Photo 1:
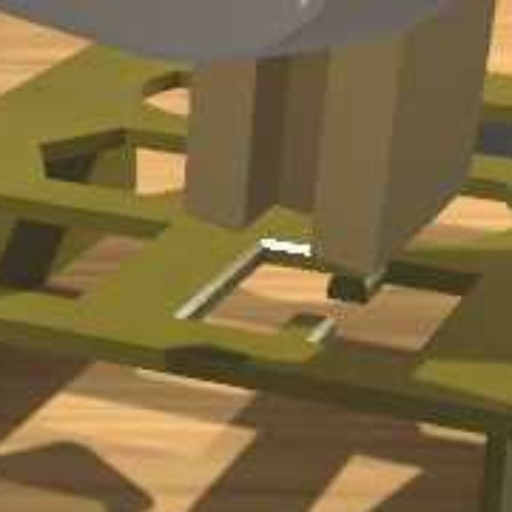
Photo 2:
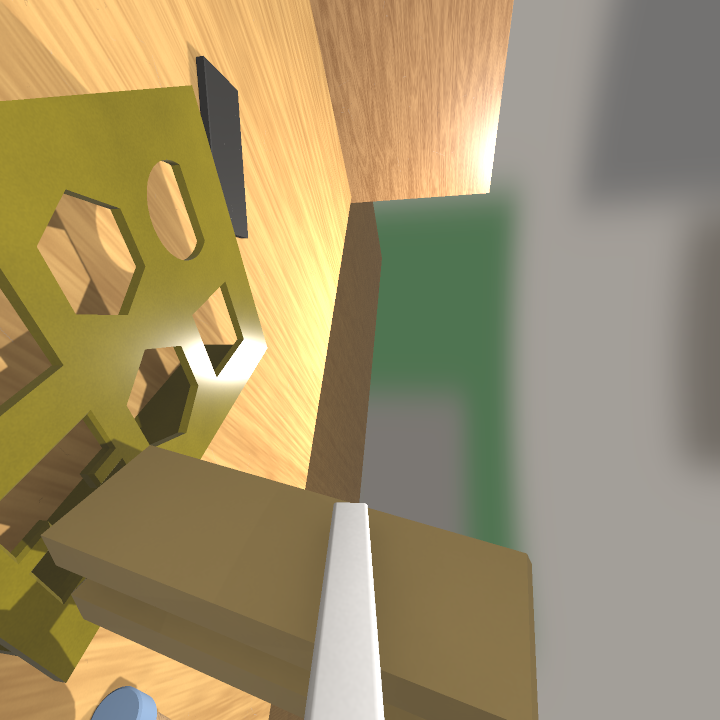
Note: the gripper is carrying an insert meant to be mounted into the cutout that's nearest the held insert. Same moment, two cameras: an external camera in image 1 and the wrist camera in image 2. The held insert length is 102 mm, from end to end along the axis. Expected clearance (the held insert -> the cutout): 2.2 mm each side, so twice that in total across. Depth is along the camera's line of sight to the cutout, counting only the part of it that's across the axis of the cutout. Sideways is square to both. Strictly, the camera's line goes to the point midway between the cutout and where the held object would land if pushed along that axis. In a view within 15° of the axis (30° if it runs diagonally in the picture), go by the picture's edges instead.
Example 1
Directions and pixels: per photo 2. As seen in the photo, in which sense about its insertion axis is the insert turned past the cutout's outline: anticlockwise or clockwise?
clockwise

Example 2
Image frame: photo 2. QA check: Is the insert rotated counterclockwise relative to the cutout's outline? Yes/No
No

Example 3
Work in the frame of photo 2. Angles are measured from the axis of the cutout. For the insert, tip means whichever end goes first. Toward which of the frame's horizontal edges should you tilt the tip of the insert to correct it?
Toward the bottom edge

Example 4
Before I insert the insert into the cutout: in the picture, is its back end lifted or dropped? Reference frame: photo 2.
Dropped

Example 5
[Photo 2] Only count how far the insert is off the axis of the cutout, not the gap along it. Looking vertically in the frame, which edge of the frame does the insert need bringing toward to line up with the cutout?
The top edge

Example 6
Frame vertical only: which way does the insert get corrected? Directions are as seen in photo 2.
Toward the top

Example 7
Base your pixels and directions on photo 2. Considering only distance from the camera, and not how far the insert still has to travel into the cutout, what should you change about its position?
Move it farther from the camera
